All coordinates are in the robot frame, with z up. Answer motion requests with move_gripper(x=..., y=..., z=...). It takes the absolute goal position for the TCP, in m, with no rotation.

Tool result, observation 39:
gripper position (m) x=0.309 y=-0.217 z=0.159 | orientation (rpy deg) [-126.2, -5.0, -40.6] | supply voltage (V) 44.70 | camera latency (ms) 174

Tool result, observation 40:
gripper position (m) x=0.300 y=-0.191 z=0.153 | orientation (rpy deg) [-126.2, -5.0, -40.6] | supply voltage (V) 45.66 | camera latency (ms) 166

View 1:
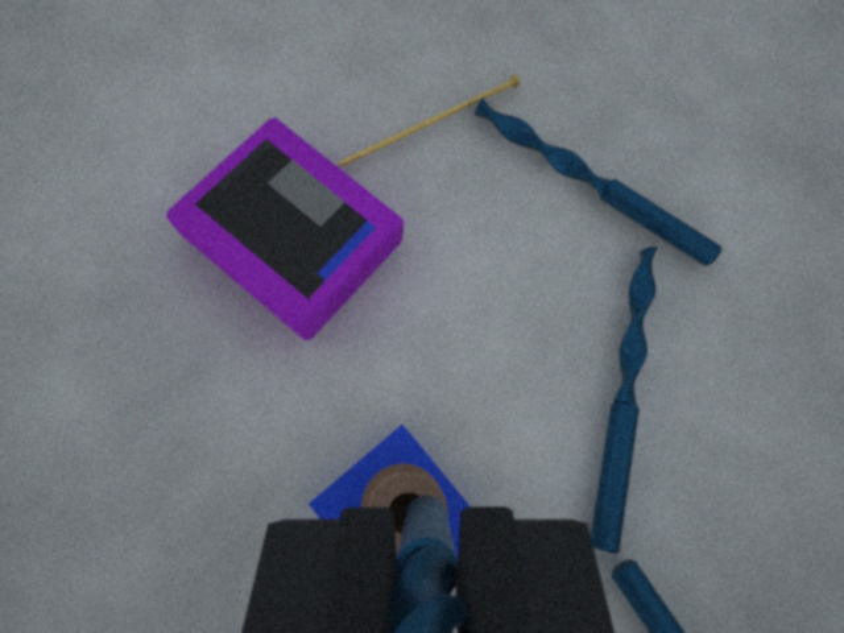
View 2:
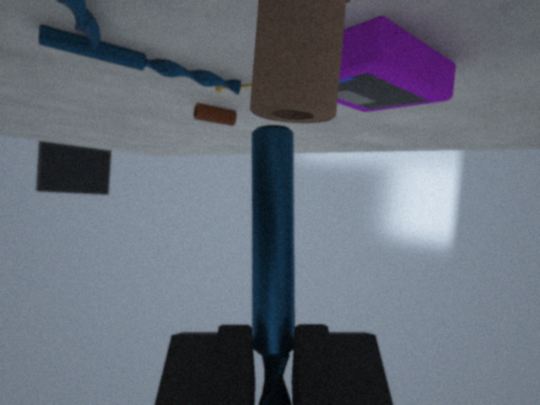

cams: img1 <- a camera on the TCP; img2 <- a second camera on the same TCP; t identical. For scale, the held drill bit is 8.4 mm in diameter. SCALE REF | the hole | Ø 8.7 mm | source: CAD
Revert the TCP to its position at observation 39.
move_gripper(x=0.309, y=-0.217, z=0.159)
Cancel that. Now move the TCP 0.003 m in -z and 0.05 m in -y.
move_gripper(x=0.300, y=-0.241, z=0.150)
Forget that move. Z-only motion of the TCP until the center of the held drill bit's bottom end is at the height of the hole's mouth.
move_gripper(x=0.300, y=-0.191, z=0.150)
